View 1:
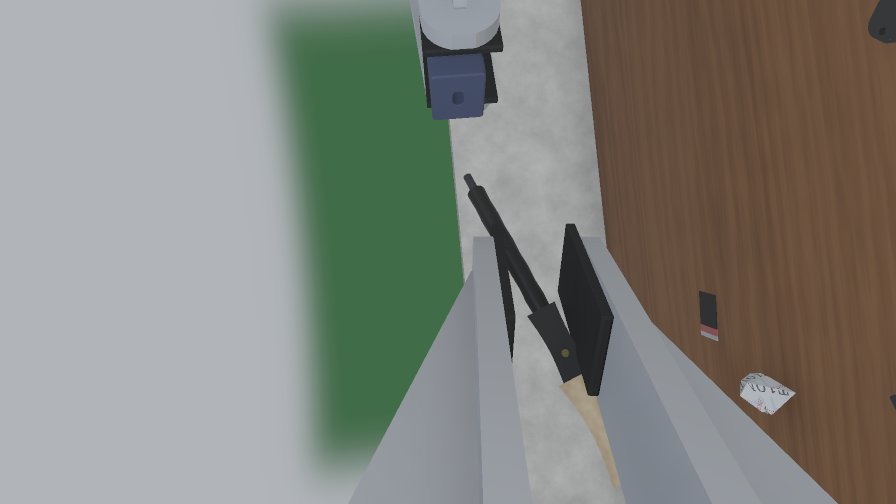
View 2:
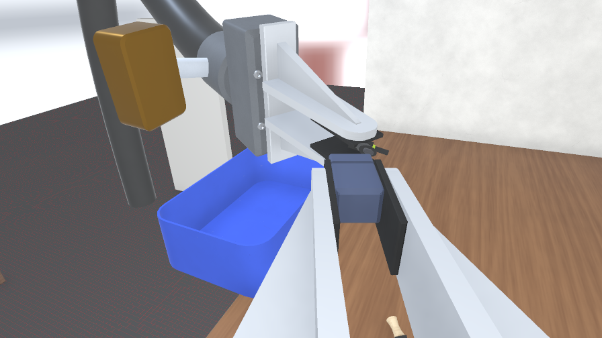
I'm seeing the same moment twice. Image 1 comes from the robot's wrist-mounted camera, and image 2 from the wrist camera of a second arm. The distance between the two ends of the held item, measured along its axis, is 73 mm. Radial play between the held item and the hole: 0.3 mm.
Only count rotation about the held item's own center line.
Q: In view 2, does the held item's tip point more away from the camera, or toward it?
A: Toward
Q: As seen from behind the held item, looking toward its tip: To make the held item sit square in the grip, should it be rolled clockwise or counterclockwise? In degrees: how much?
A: Clockwise, 16°
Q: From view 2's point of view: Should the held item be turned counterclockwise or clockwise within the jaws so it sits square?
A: Counterclockwise
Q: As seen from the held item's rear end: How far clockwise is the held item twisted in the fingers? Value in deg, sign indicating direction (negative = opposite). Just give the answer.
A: -16
